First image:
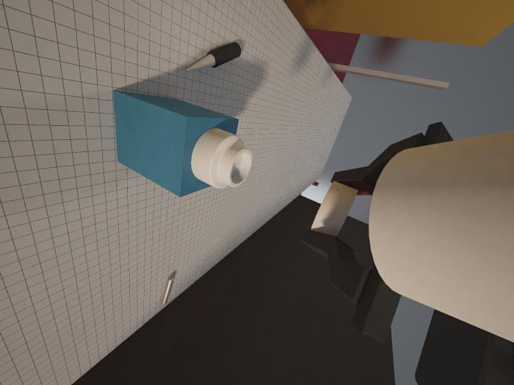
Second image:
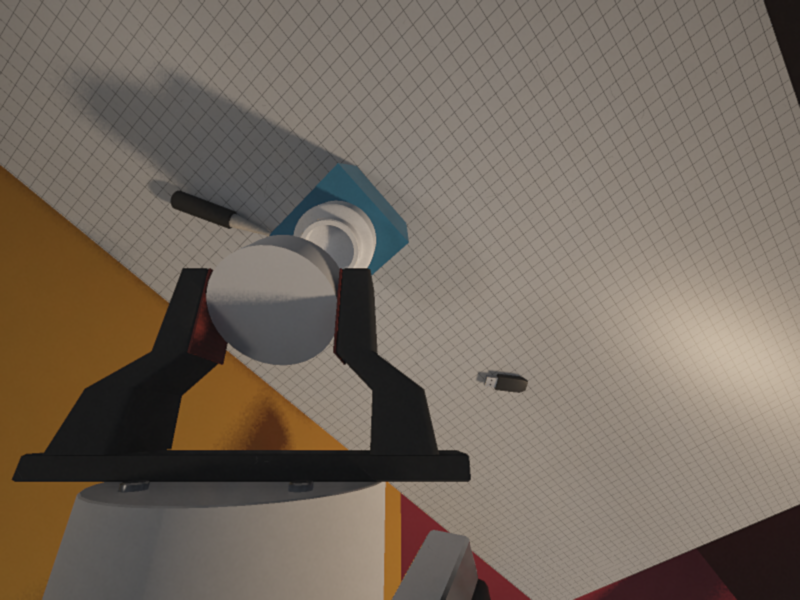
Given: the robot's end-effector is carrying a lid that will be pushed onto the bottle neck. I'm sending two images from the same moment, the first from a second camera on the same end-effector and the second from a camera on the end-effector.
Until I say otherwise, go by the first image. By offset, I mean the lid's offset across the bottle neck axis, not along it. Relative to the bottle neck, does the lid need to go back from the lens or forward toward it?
Forward toward the lens, 1.3 mm.

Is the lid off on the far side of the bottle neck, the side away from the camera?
Yes

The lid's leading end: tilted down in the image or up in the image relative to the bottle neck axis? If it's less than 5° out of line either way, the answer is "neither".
neither
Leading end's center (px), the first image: [322, 206]
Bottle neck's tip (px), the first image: [241, 168]
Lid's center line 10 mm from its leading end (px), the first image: [336, 213]
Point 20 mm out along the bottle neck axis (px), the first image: [262, 177]
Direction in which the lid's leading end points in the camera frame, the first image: [-0.84, -0.40, 0.37]
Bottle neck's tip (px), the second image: [328, 250]
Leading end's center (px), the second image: [290, 291]
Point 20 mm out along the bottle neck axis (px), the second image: [320, 259]
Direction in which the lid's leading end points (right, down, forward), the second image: [0.00, -0.37, 0.93]
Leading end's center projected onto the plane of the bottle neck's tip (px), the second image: [331, 246]
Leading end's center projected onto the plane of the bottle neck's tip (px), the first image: [241, 171]

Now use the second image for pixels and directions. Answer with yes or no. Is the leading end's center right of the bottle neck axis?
Yes

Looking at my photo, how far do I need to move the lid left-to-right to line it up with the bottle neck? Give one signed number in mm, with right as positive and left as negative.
-1.5 mm
